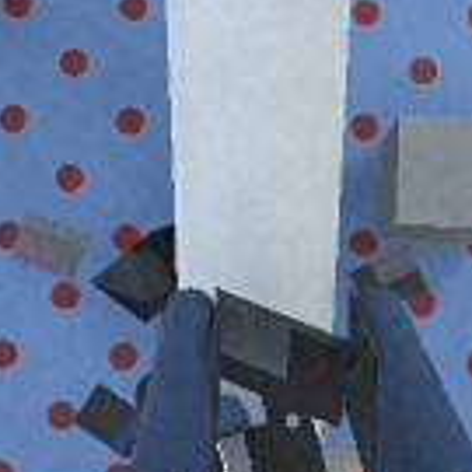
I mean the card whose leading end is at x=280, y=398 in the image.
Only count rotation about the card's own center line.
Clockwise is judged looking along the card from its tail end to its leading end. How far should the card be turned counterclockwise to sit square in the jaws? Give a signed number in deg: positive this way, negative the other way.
+25
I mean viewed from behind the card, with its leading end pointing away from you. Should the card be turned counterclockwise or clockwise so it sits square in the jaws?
counterclockwise
